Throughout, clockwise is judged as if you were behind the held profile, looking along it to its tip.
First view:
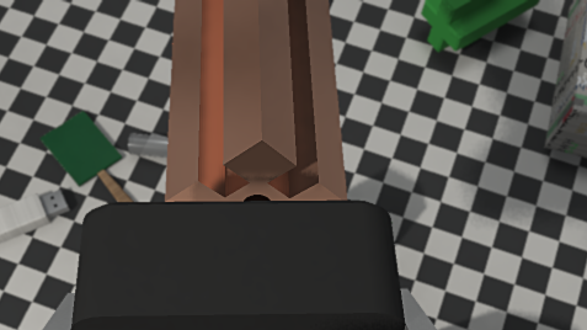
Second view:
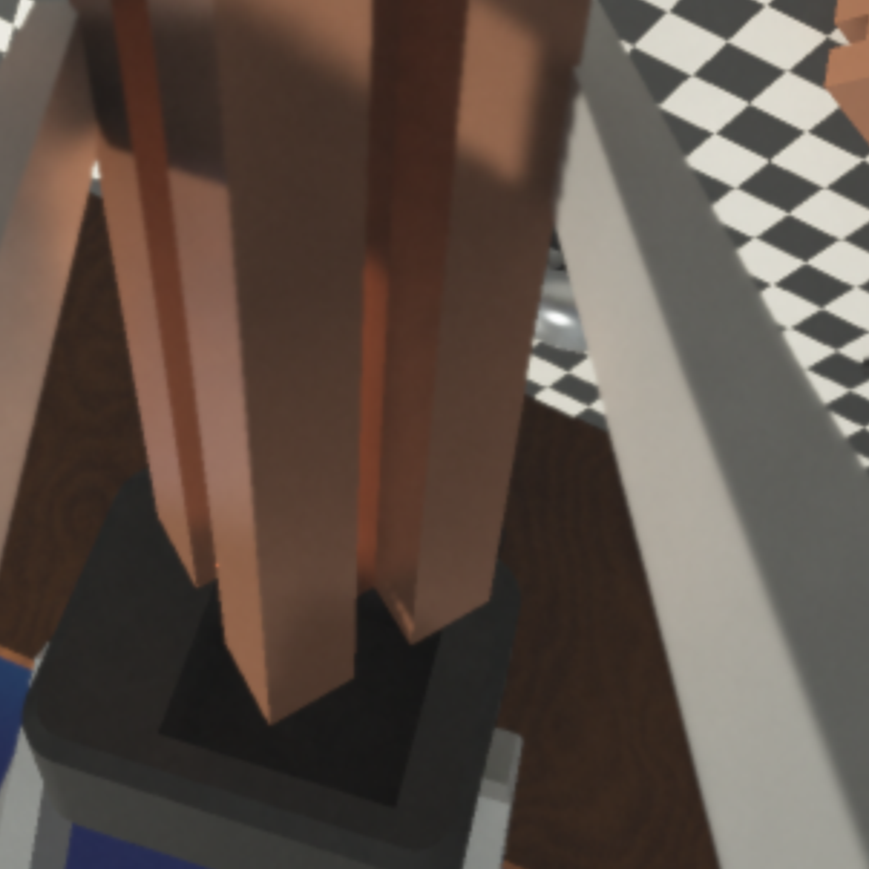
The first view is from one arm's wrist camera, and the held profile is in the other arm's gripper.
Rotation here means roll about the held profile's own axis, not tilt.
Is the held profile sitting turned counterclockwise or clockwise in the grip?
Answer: counterclockwise
